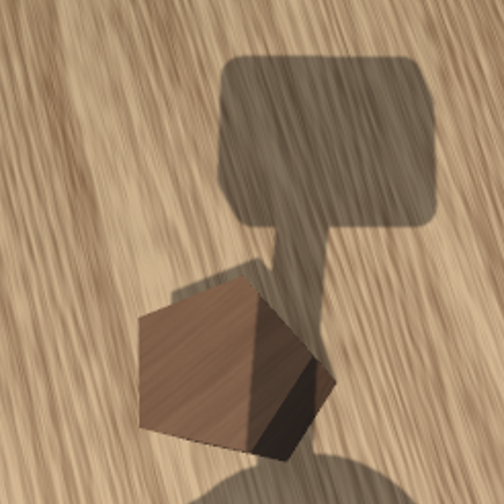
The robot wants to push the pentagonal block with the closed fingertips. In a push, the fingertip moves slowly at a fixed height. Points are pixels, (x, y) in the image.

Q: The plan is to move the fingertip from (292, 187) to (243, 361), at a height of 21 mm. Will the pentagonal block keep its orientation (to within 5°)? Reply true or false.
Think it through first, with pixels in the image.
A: In the image, it goes mostly down.
The center of mass is at (239, 378).
The push's line passes through the center of mass.
Pushing down, through the center of mass, slides it with almost no turn.
Answer: true
